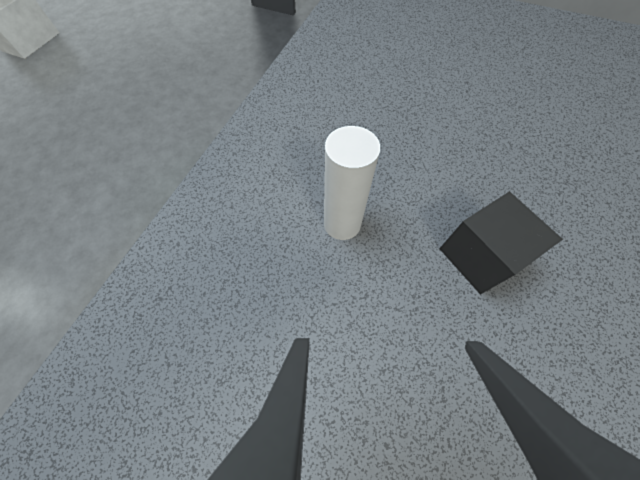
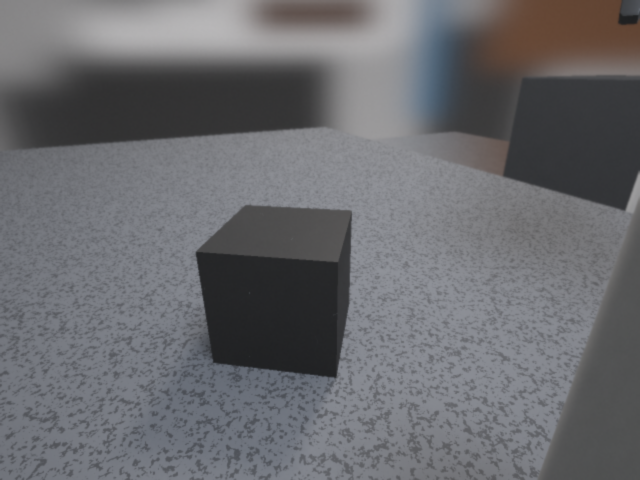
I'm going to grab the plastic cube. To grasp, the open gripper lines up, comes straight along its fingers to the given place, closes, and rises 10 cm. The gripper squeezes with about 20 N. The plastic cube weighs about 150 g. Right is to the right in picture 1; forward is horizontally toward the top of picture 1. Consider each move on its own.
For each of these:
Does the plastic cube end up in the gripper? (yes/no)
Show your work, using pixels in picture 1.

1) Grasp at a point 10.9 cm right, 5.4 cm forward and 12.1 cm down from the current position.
Open fingertips: (441, 294) and (516, 295)
Their height above the table: 1.2 cm
Way in: clear.
Between the pads: nothing. They close 0.4 cm short of it.
Answer: no

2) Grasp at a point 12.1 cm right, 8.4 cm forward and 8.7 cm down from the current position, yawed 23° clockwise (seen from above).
Open fingertips: (465, 231) and (547, 262)
Their height above the table: 4.6 cm
Way in: a finger hits the plastic cube at (465, 230).
Answer: no
